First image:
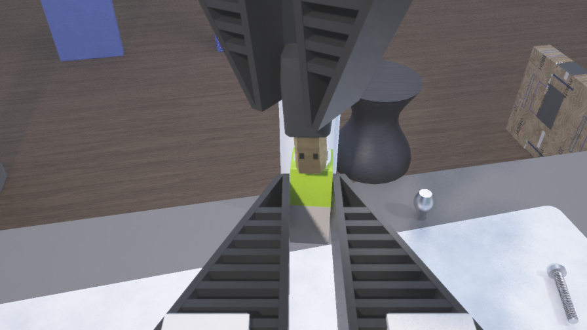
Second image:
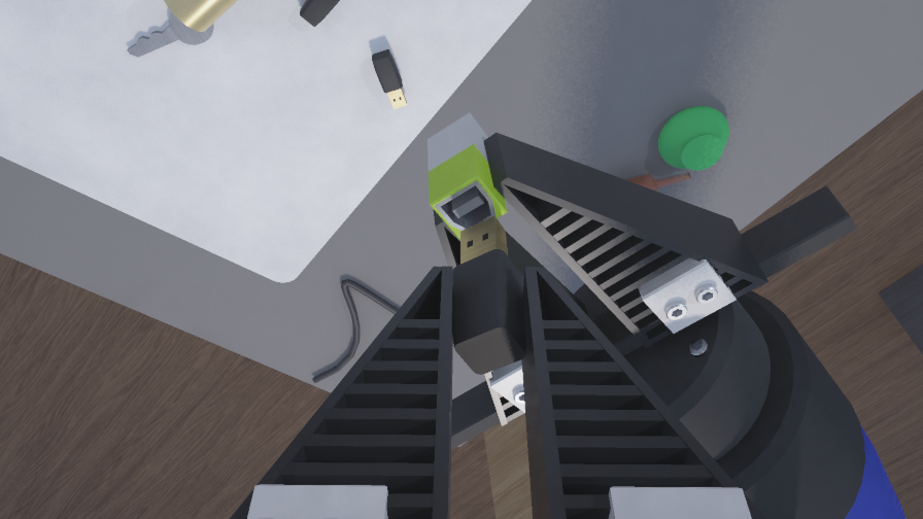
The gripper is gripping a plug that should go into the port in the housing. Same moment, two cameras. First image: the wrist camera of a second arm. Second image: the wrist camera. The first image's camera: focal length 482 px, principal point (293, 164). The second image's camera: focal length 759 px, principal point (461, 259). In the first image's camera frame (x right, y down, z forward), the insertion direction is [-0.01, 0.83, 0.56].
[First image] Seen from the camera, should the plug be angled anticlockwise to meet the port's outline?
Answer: Yes
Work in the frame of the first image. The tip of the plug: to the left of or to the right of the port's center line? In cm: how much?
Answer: 0.02 cm left
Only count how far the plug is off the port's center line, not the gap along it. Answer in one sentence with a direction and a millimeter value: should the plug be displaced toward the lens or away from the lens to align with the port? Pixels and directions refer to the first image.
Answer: It should be displaced 6.5 mm away from the lens.
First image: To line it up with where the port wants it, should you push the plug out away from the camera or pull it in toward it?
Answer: Push out
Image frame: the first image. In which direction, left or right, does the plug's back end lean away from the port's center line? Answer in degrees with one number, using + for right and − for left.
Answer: -4
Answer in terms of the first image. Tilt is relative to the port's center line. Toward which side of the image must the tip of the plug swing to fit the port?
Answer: Left
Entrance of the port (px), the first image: (312, 157)
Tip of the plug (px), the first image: (311, 166)
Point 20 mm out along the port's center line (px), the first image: (314, 93)
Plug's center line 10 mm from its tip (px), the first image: (309, 134)
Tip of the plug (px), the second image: (486, 234)
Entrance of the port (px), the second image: (468, 209)
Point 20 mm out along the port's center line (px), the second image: (474, 270)
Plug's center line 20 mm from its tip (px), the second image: (488, 301)
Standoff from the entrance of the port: 0.15 cm
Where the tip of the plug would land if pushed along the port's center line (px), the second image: (485, 230)
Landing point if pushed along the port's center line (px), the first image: (311, 171)
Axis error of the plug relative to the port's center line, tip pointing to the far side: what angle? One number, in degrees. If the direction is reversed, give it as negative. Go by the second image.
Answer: -2
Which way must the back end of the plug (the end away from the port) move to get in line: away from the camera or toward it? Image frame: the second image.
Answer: Toward it
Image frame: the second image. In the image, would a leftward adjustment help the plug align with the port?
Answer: Yes
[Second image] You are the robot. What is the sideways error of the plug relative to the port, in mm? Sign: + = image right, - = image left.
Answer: +3.0 mm
